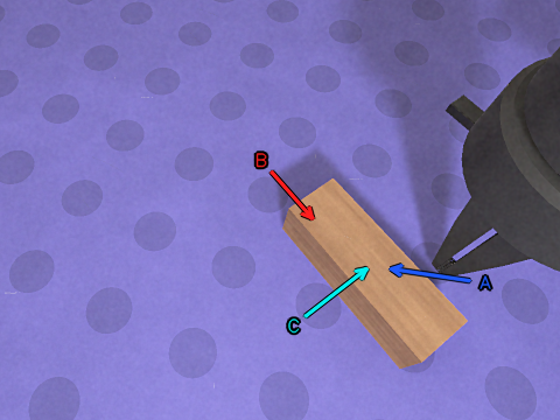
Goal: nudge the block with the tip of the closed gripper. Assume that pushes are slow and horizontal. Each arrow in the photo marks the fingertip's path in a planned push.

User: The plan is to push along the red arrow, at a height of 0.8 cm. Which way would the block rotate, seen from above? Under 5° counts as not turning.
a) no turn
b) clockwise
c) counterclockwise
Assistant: a
